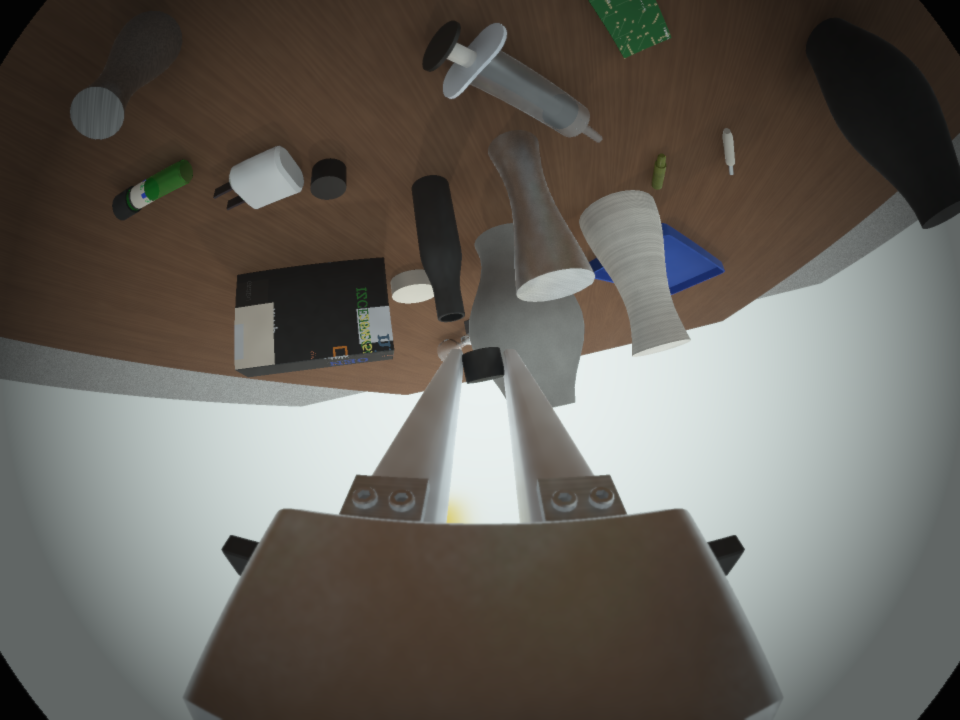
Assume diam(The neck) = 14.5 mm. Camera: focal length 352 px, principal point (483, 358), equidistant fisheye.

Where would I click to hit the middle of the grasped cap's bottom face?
(480, 351)
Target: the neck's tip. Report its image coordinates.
(451, 317)
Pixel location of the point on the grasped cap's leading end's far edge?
(480, 355)
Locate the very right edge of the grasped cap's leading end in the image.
(499, 347)
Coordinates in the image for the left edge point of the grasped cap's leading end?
(460, 355)
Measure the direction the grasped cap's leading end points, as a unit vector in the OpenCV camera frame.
[-0.21, -0.97, 0.14]
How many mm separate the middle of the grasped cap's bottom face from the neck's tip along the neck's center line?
21.5 mm
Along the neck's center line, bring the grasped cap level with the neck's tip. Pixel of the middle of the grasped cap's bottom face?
(472, 311)
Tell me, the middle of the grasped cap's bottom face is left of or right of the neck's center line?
Right
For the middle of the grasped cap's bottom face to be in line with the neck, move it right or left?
Left
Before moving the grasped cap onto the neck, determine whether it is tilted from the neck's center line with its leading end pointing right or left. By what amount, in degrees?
1° left
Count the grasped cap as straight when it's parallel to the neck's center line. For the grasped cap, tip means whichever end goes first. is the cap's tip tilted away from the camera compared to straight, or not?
no
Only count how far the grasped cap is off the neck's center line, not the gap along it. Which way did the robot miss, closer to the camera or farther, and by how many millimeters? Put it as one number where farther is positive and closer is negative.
-4.1 mm
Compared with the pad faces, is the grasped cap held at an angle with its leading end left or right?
Left
